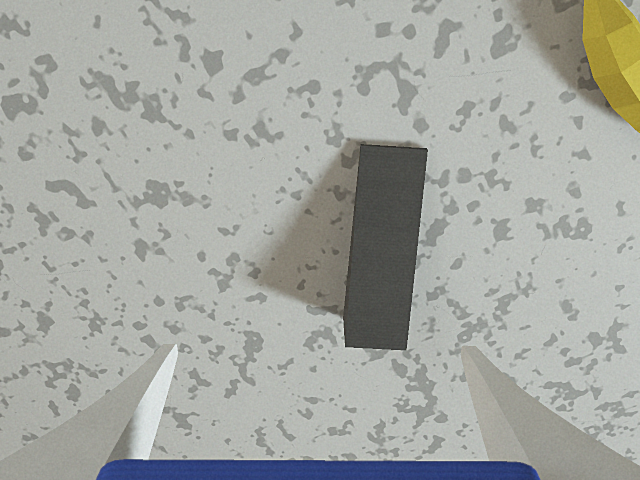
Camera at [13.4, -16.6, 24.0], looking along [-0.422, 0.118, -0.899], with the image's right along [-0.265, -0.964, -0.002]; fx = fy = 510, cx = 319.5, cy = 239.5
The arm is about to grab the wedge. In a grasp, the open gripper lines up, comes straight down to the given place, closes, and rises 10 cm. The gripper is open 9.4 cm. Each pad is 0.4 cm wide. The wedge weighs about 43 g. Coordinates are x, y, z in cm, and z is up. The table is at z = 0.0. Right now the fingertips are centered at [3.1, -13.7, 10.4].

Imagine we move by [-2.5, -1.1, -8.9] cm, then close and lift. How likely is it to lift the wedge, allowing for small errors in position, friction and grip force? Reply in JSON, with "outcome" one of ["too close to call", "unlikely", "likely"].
{"outcome": "likely"}
